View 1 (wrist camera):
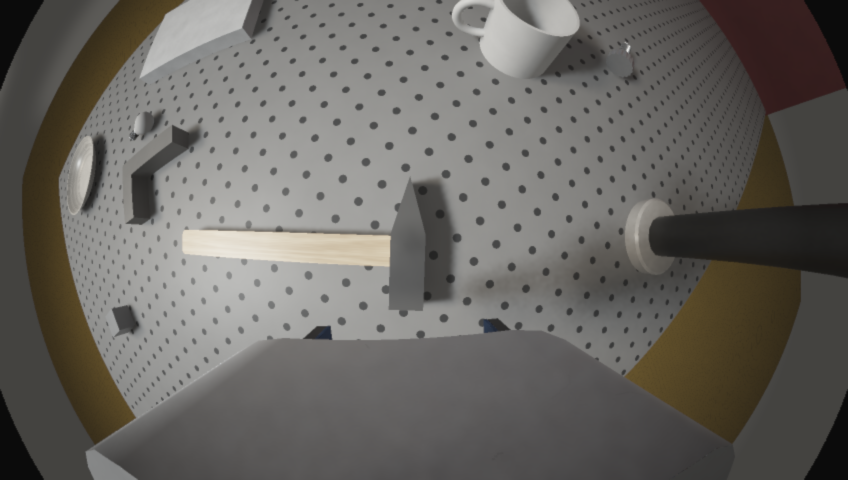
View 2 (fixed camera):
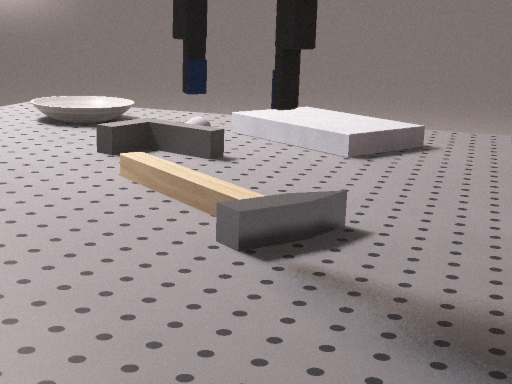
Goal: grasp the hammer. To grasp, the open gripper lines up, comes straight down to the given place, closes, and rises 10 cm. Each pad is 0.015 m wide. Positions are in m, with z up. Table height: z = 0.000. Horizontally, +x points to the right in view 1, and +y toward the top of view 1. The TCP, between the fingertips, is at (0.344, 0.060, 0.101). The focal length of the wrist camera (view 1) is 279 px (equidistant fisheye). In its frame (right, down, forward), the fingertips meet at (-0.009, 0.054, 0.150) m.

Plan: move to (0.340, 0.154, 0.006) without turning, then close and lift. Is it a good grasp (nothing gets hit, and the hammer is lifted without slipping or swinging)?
No.
